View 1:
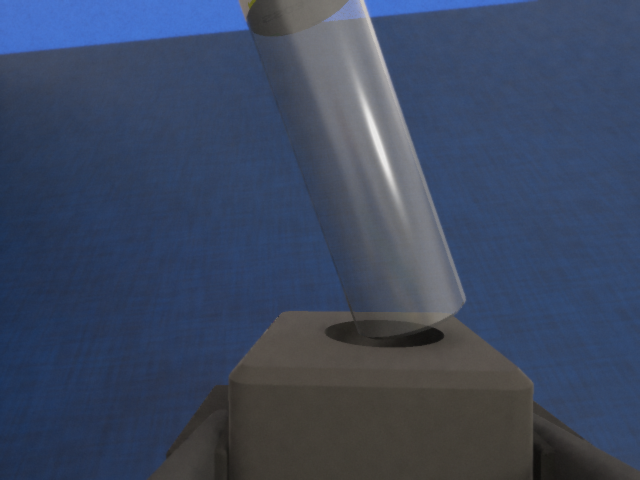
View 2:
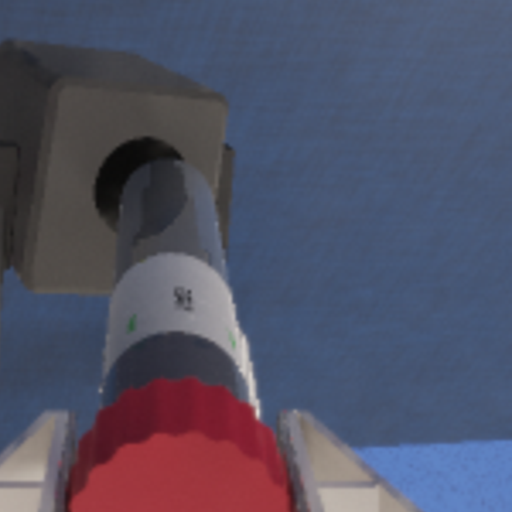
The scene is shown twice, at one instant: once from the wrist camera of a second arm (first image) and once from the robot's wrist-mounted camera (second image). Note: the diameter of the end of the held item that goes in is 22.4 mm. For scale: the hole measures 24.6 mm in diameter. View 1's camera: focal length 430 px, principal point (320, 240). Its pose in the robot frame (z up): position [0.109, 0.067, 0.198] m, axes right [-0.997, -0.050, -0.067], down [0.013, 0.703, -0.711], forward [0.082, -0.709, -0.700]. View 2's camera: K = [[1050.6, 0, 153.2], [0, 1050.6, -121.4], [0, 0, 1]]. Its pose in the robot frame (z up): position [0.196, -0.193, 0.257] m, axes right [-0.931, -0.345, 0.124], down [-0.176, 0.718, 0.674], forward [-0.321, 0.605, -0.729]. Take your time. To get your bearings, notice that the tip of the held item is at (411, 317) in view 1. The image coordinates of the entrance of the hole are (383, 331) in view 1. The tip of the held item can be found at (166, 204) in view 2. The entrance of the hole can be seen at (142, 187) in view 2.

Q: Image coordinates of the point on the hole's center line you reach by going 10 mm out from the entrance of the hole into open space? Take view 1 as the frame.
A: (383, 284)

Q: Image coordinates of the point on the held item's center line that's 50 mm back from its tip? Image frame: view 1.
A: (327, 79)

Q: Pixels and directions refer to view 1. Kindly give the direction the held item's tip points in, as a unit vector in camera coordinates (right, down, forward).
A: [0.34, 0.94, 0.05]

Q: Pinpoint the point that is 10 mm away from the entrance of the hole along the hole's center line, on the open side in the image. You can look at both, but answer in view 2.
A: (156, 199)

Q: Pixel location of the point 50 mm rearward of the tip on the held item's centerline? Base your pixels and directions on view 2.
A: (170, 284)

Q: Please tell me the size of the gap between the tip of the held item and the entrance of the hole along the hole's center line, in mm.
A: 3.6 mm

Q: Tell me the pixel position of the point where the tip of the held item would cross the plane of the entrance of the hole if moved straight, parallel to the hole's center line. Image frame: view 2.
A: (161, 199)

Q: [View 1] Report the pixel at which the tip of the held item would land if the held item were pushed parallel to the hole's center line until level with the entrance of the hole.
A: (411, 335)

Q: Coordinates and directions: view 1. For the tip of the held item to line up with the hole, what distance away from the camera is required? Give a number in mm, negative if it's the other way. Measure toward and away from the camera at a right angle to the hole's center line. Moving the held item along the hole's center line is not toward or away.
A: 2.0

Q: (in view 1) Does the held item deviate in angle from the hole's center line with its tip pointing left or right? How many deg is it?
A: right, 19°

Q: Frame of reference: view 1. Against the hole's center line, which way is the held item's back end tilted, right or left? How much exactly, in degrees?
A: left, 19°

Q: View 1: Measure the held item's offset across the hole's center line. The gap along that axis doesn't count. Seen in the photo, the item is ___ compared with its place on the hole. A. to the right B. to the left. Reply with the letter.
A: A

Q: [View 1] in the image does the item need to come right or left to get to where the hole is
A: left

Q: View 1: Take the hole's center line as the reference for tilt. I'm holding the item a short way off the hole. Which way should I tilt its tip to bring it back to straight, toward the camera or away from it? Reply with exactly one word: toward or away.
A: toward

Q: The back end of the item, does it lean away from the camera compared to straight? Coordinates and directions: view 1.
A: No
